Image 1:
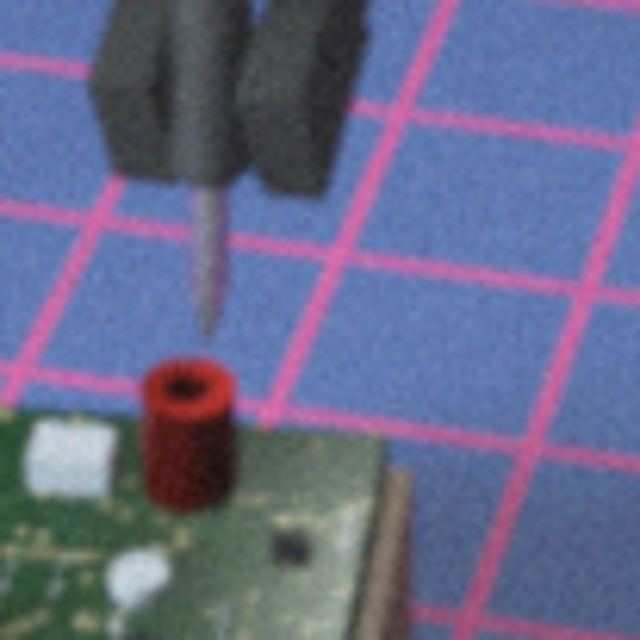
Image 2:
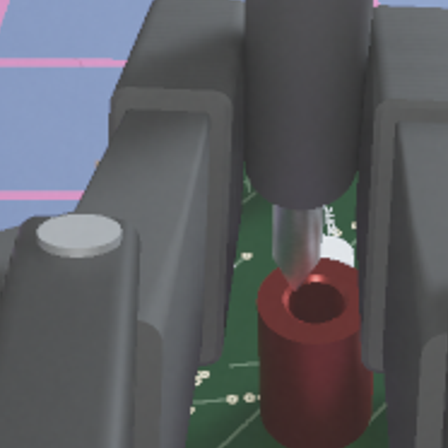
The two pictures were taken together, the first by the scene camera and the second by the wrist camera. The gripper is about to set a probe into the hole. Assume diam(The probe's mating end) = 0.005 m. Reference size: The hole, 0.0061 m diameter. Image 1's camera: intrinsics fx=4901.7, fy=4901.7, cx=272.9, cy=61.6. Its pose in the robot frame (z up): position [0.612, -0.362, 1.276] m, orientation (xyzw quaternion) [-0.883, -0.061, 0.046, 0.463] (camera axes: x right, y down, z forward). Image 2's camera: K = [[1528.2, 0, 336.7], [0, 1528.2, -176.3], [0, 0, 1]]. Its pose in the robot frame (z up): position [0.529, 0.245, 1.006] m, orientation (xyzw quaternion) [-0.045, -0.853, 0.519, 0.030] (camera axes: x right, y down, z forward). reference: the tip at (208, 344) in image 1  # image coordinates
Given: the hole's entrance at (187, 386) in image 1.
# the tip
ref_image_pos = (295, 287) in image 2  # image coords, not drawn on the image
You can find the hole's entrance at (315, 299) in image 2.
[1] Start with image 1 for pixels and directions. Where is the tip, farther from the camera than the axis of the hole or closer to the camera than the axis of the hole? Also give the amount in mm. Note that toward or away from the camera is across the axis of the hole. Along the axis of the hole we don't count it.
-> 2.4 mm farther
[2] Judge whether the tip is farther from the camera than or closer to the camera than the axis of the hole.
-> Farther
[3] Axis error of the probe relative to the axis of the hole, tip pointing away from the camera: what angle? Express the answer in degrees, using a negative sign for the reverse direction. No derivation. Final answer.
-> -17
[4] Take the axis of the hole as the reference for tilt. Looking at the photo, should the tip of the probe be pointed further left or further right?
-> It should be pointed further right.
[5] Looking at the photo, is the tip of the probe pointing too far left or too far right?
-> It's pointing too far left.
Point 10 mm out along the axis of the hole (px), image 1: (184, 324)
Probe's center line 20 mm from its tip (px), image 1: (210, 196)
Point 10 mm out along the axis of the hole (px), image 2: (315, 227)
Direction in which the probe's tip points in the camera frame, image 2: [-0.04, 0.71, 0.70]
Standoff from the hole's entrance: 4.8 mm
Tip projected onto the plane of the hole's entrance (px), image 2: (295, 321)
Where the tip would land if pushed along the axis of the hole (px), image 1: (209, 373)
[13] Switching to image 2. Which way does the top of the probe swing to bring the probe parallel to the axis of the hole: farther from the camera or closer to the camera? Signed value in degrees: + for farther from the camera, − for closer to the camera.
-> 17
